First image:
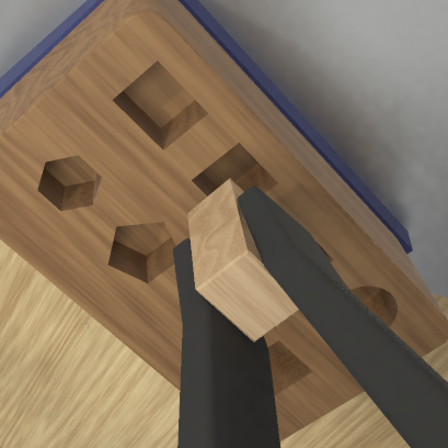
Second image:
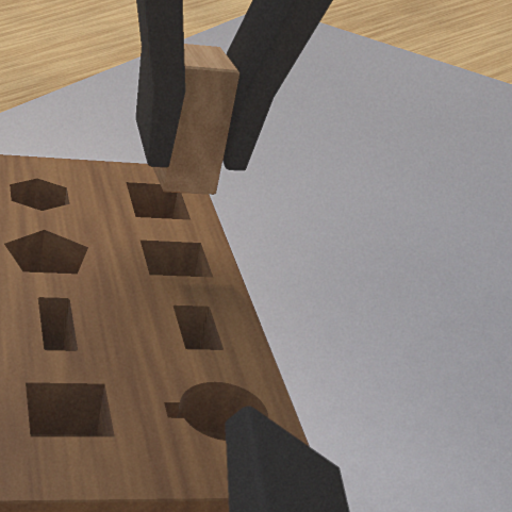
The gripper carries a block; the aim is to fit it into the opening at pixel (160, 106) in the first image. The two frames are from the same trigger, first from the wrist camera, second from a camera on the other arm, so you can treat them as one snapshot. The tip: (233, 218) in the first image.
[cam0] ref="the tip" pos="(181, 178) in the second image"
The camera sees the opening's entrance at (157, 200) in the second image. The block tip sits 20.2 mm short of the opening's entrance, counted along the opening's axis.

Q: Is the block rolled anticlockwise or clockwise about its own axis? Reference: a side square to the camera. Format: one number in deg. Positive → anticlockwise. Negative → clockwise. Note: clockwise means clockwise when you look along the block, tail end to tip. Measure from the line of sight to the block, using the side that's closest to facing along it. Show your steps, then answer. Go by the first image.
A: Across its tip, its midline runs from (213, 234) to (253, 202)
Square to the camera, that would run from (207, 223) to (259, 213)
So it's rolled about 30° anticlockwise
=> 30

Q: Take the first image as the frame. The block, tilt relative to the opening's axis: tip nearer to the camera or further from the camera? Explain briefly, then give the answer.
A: If it were straight, the block would be seen about 33° from end-on
It's seen about 30° from end-on
Its tail end leans 33 - 30 = 3° nearer to the camera, so its tip points further from the camera
=> Further

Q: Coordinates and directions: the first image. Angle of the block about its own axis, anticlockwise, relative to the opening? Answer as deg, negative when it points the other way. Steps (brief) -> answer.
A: Across its tip, its midline runs from (213, 234) to (253, 202)
Matched to the opening, that would run from (213, 233) to (253, 203)
So it's rolled about 2° anticlockwise
=> 2

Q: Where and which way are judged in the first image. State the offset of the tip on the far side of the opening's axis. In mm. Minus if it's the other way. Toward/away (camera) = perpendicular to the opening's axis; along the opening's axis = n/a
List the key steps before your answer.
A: The first image: tip at (233, 218), opening at (160, 106)
The second image: tip at (181, 178), opening at (157, 200)
Let g be the gap along the axis, d the offset away from the first image's camera, and s the offset to the right in the first image
s ≈ 11.5 mm
In the first image it looks 27.1 mm out along the axis: 0.39 g + 0.92 d - 0.08 s = 27.1
In the second image it looks 6.1 mm out along the axis: 0.88 g - 0.46 d - 0.14 s = 6.1
Solving: g = 20.2 mm, d = 21.9 mm
=> 21.9
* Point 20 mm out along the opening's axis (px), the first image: (164, 142)
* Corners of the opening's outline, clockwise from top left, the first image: (112, 100), (157, 60), (208, 113), (163, 150)
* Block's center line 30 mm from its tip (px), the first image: (250, 296)
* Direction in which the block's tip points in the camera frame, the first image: [0.07, -0.39, 0.92]
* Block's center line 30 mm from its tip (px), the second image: (203, 59)
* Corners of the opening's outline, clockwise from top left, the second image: (125, 182), (178, 185), (190, 219), (135, 217)
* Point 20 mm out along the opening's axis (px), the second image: (169, 133)
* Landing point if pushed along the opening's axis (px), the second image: (168, 250)
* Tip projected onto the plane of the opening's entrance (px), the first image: (222, 176)

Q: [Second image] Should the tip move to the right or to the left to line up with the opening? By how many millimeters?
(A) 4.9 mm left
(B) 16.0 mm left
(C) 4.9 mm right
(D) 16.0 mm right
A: A

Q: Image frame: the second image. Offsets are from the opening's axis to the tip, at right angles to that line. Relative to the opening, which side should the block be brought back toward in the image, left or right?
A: Left
